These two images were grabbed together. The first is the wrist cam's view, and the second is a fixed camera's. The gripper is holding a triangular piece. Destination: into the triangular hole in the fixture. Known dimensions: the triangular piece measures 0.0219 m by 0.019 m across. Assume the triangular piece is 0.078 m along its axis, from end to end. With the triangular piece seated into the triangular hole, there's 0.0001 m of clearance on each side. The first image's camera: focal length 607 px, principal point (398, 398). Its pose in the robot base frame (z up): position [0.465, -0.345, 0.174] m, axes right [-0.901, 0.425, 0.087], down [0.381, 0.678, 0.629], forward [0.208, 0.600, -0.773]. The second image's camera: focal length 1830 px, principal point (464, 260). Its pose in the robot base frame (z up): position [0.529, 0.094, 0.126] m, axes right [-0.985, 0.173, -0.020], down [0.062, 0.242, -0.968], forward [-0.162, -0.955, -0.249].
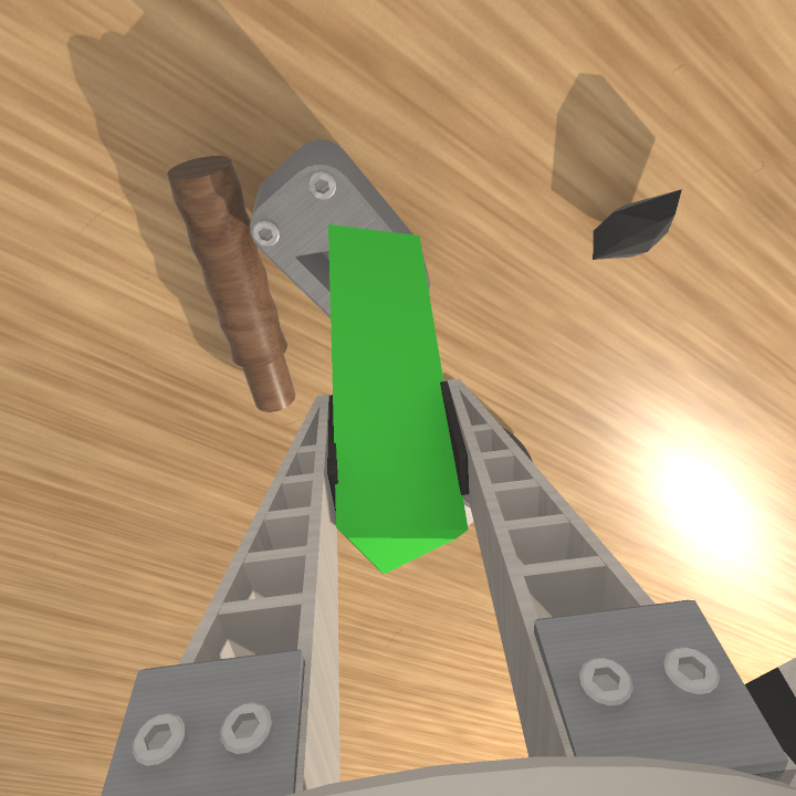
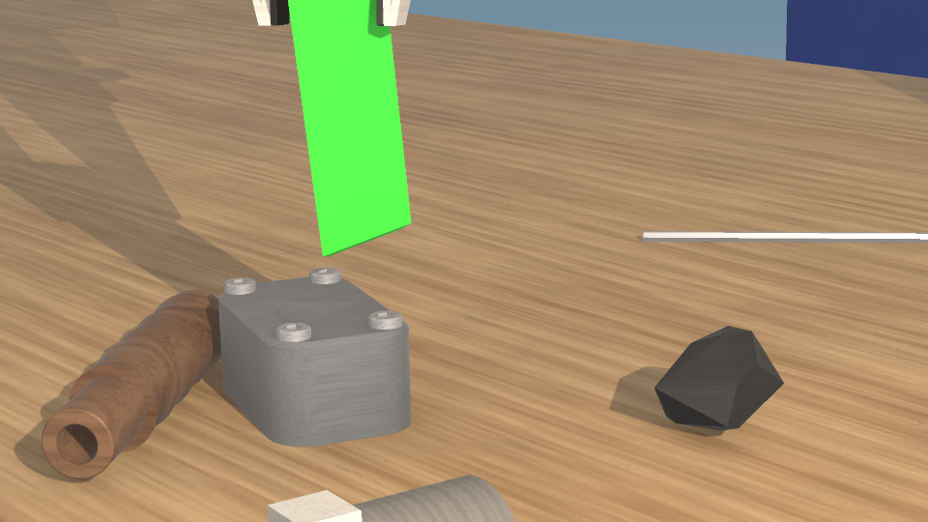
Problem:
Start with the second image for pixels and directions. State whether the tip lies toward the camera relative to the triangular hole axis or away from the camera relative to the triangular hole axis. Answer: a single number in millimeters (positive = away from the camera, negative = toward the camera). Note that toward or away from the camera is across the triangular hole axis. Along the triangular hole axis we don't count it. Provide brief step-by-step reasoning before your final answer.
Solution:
The second image: tip at (352, 234), triangular hole at (300, 310)
The first image: tip at (369, 248), triangular hole at (340, 271)
Let g be the gap along the axis, d the offset away from the second image's camera, and s the offset to the right in the second image
s ≈ 11.7 mm
In the second image it looks 15.7 mm out along the axis: 0.96 g + 0.27 d = 15.7
In the first image it looks -5.4 mm out along the axis: 0.46 g - 0.82 d - 0.33 s = -5.4
Solving: g = 13.7 mm, d = 9.5 mm
So: +9.5
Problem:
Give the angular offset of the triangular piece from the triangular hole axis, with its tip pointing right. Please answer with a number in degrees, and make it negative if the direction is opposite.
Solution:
+5
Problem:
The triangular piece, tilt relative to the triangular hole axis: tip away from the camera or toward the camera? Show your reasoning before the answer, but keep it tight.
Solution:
If it were straight, the triangular piece would be seen about 77° from end-on
It's seen about 63° from end-on
Its rear end leans 77 - 63 = 14° toward the camera, so its tip points away from the camera
So: Away
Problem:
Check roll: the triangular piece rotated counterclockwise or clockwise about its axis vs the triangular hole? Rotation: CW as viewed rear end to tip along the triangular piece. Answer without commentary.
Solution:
Clockwise
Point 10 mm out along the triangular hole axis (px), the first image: (340, 289)
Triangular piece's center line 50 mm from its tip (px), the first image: (384, 415)
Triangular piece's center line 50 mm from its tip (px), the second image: (324, 13)
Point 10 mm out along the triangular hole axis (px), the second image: (298, 264)
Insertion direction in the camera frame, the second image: [0.02, 0.97, 0.25]
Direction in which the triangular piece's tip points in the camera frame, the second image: [0.08, 0.88, 0.47]
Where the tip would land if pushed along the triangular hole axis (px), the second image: (355, 295)
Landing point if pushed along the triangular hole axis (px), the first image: (367, 225)
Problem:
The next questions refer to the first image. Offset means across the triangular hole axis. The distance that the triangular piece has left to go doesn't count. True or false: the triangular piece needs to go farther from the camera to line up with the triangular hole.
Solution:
True
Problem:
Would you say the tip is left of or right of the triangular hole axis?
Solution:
Right
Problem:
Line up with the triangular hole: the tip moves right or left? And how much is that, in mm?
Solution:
Left, 8.0 mm
